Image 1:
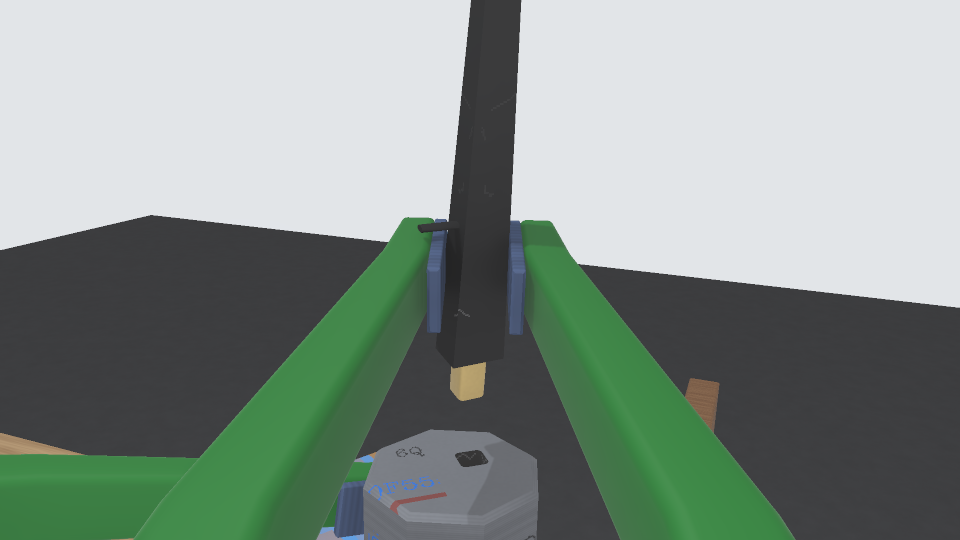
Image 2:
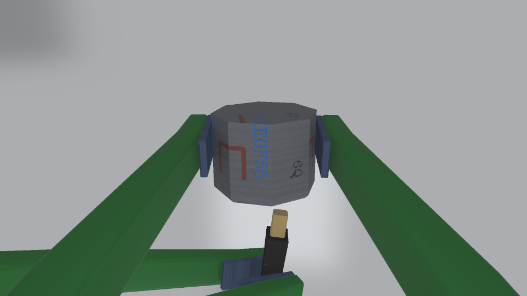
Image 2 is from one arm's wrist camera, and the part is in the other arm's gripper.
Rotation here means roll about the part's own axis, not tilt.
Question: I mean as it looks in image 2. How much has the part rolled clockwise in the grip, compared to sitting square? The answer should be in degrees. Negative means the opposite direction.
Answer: 27
